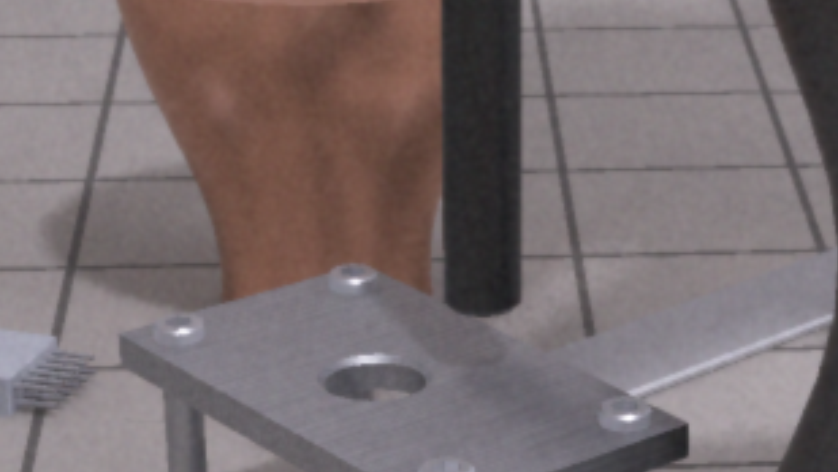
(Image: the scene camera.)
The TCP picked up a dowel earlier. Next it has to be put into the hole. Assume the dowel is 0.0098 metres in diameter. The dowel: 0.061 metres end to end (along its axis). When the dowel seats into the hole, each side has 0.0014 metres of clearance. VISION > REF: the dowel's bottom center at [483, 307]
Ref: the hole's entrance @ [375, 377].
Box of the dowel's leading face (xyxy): [451, 298, 514, 316]
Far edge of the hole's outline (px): [375, 357]
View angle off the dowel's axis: 73 degrees
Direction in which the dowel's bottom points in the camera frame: [-0.03, 0.95, 0.32]
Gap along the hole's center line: 8 mm
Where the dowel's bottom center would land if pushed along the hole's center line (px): [484, 363]
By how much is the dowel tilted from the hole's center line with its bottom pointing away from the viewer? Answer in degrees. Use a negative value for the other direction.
-6
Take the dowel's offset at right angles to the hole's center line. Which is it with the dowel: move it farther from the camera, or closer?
Move it closer to the camera, 4 mm.
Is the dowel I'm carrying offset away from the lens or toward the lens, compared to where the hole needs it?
It's offset away from the lens.
